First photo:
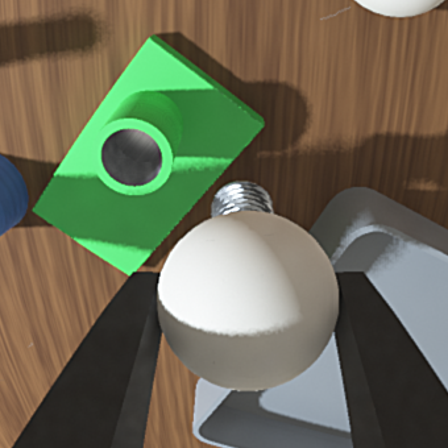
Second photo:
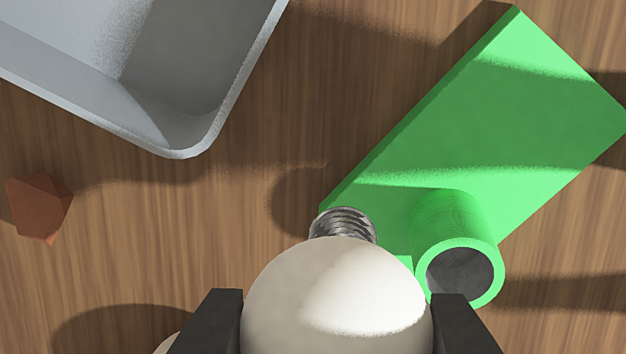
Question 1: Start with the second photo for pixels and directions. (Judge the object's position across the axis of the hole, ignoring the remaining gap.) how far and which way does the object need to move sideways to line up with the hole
27.6 mm right

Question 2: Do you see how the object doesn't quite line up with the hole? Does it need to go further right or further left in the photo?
It needs to go further right.

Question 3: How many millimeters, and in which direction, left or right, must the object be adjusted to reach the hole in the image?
27.6 mm, right

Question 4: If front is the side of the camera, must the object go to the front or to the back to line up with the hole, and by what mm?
To the back, 18.3 mm.

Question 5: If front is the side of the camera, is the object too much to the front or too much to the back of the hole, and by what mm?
Too much to the front, 18.3 mm.
